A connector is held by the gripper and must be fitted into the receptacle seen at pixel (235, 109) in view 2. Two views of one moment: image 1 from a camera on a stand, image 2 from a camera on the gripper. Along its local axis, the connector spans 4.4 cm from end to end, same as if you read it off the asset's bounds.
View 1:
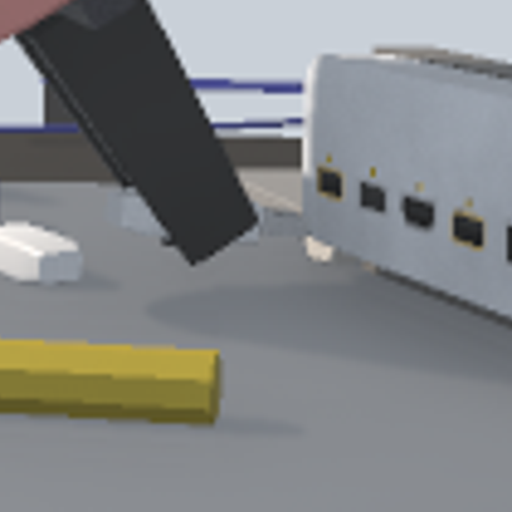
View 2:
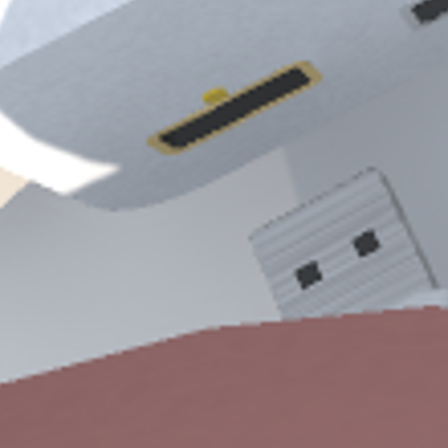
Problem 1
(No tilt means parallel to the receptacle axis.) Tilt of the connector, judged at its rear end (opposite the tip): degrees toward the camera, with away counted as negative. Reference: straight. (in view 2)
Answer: 6.4°

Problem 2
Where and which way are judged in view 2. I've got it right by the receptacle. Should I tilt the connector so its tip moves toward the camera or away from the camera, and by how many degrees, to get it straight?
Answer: Tip toward the camera, 6.4°

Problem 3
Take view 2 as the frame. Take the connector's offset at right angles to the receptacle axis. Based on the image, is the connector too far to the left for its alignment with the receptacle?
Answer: No

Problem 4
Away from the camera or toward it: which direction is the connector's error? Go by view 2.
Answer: Away from the camera.

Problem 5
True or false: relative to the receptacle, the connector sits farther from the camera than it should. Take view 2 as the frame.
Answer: True
